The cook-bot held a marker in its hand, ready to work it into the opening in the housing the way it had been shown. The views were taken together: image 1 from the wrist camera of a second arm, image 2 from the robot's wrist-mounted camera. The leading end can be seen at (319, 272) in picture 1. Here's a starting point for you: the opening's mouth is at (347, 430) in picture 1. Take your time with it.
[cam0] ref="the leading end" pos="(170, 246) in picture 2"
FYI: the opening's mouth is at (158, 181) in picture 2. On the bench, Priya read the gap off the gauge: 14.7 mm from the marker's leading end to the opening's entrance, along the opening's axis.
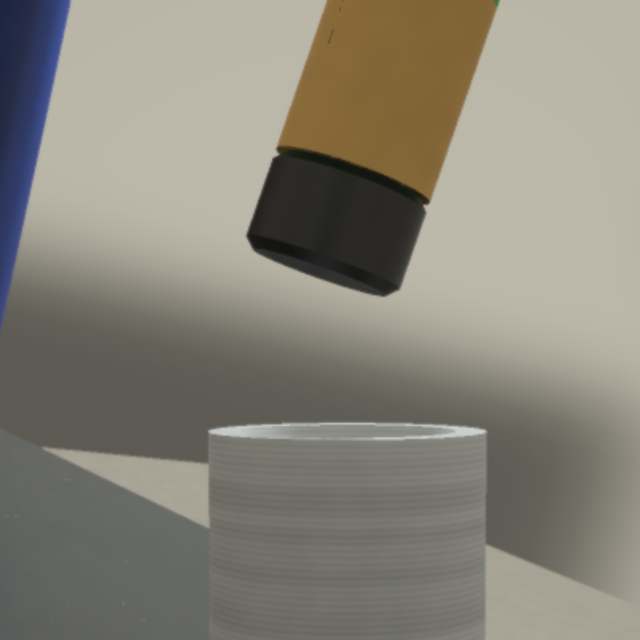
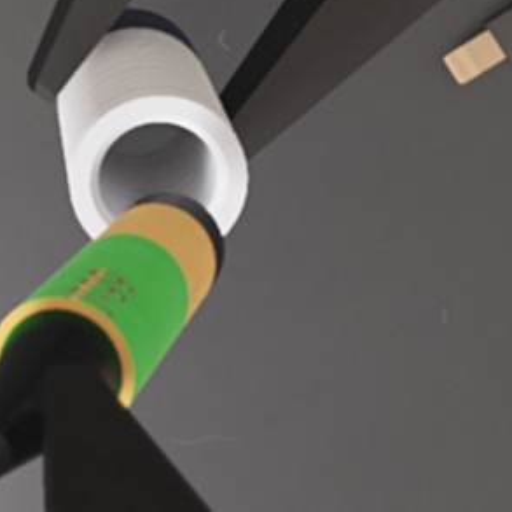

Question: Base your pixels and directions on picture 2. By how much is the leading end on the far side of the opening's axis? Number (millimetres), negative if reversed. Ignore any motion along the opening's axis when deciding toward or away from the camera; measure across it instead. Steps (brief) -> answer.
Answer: Picture 2: leading end at (170, 246), opening at (158, 181)
Picture 1: leading end at (319, 272), opening at (347, 430)
Let g be the gap along the axis, d the offset away from picture 2's camera, and s the offset to the right in picture 2
s ≈ -1.1 mm
In picture 2 it looks 8.9 mm out along the axis: 0.35 g + 0.94 d + 0.01 s = 8.9
In picture 1 it looks 14.9 mm out along the axis: 1.0 g + 0.04 d - 0.05 s = 14.9
Solving: g = 14.7 mm, d = 4.0 mm
=> 4.0
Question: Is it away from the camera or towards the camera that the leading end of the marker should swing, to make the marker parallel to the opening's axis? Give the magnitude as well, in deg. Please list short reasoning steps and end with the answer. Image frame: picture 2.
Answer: Leading end at (170, 246)
50 mm back along its center line: (85, 341)
If it were straight, that would be at (220, 418)
The difference has a component of 98.8 px towards the camera
At about 8.42 px/mm, that's 98.8 / 8.42 = 11.7 mm
Its rear end leans asin(11.7 / 50) = 14° that way, so its leading end points away from the camera
=> Towards, 14 degrees
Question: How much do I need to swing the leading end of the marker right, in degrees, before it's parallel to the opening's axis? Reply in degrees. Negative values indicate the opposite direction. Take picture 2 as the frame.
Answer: -13
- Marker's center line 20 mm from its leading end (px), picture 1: (388, 71)
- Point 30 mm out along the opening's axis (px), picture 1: (347, 103)
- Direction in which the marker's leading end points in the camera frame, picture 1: [-0.33, 0.95, 0.01]
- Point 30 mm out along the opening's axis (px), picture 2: (182, 260)
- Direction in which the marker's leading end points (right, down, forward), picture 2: [0.27, -0.09, 0.96]
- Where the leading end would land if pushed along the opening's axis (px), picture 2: (159, 208)
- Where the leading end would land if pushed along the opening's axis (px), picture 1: (319, 428)
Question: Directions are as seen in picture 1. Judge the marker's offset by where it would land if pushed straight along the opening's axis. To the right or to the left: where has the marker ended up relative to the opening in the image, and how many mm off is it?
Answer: To the left, 2.6 mm
